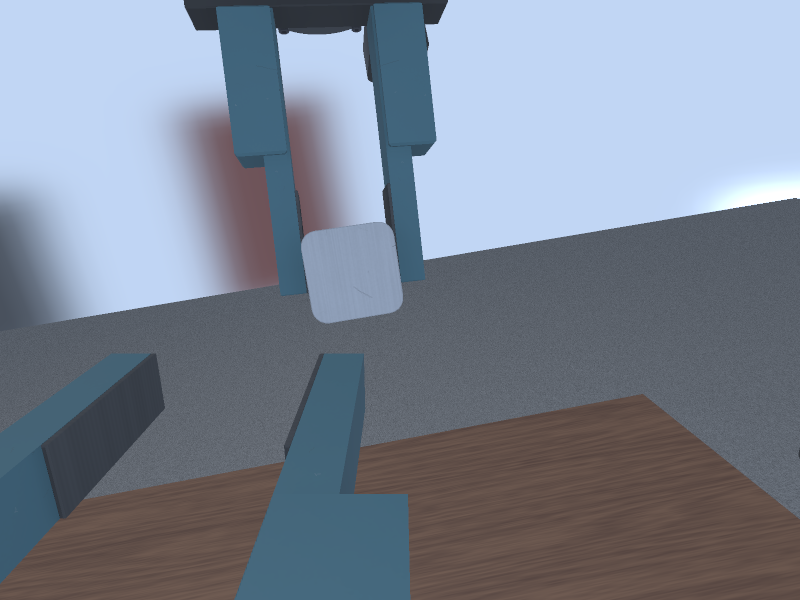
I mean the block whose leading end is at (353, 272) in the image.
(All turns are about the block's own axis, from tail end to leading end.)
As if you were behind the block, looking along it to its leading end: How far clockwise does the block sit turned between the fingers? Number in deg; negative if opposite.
3
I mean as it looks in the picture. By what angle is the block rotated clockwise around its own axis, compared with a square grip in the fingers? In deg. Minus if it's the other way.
-3
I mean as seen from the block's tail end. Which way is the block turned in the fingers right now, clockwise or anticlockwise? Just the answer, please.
clockwise
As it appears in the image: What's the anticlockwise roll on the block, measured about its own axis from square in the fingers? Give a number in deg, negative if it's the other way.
3
